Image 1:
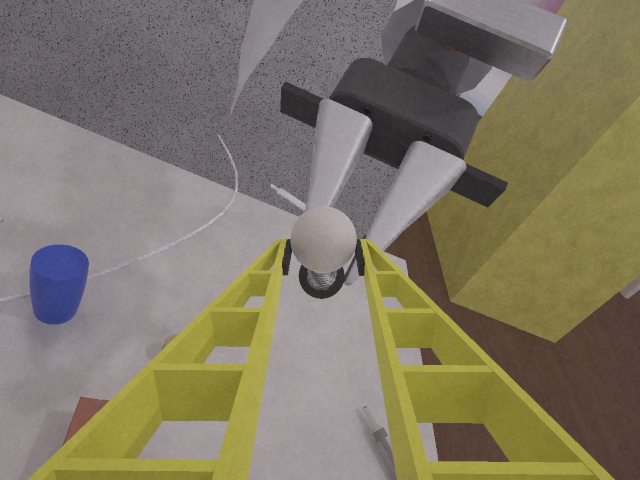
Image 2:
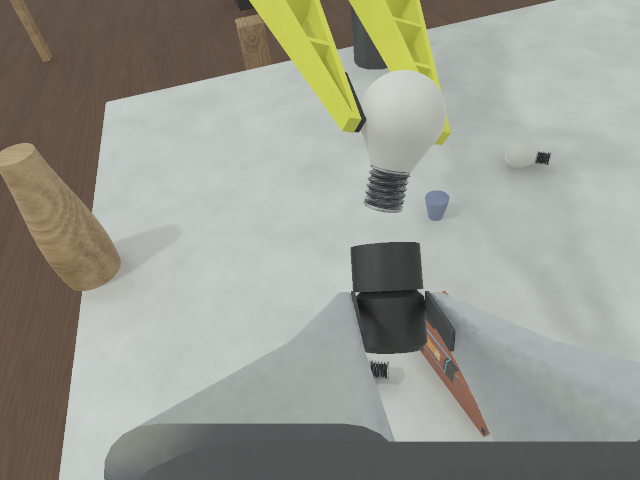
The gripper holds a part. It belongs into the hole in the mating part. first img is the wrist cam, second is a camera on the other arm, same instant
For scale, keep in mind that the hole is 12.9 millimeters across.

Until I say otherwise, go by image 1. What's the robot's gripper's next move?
Swing the part's back end 29° toward the bottom of the picture, pivoting on its leading end. Then guide it straight in.
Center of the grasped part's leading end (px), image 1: [321, 275]
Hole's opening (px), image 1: [321, 275]
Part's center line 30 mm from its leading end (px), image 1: [323, 233]
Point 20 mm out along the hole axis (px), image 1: [322, 275]
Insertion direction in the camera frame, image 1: [-0.01, 0.09, 1.00]
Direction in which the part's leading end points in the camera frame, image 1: [-0.02, 0.55, 0.83]
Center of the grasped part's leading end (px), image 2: [382, 207]
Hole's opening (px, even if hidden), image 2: [384, 245]
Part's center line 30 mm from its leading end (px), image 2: [404, 101]
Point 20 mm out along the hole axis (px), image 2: [380, 178]
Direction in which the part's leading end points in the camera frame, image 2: [-0.15, 0.93, 0.33]
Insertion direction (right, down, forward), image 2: [0.05, 0.99, -0.12]
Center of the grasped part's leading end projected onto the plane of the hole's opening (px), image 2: [385, 245]
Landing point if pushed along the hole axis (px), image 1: [321, 275]

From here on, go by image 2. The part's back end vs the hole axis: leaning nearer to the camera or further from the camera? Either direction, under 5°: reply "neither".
Nearer

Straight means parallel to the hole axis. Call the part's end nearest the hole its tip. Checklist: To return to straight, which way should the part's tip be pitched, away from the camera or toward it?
The tip should be pitched 25° toward the camera.
